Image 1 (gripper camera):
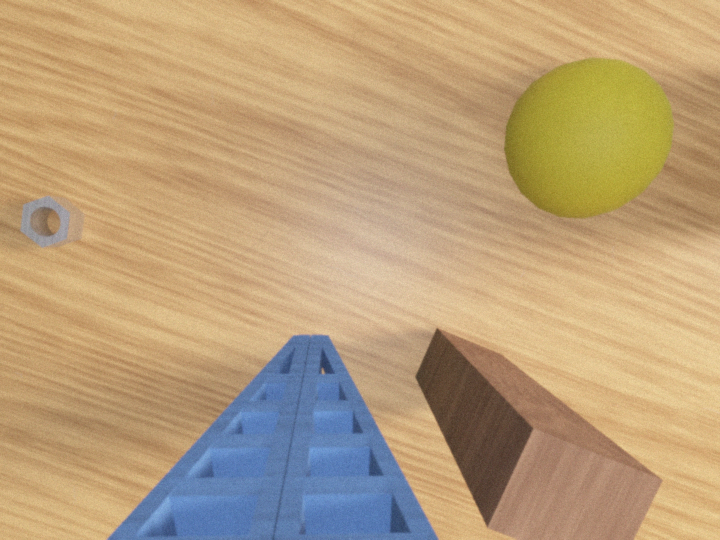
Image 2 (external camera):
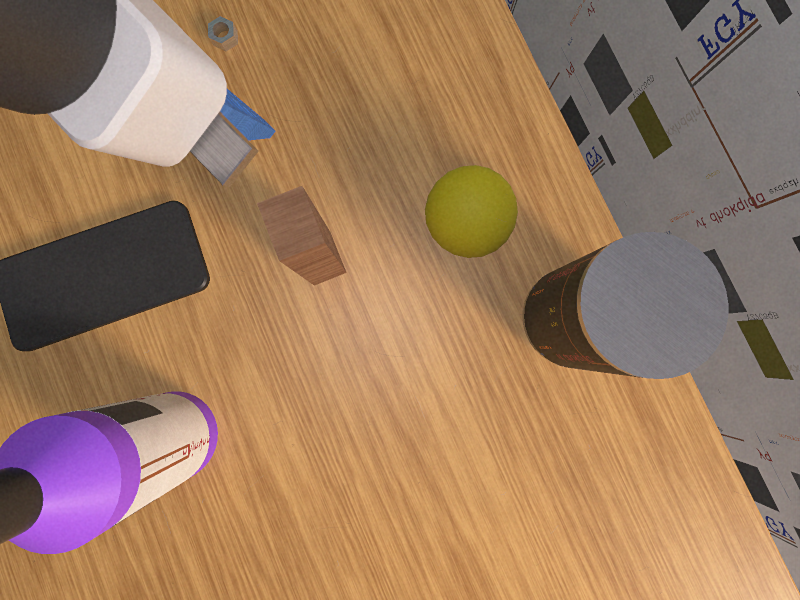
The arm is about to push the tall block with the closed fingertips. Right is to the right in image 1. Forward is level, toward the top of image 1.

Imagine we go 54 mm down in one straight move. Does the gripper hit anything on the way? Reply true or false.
false
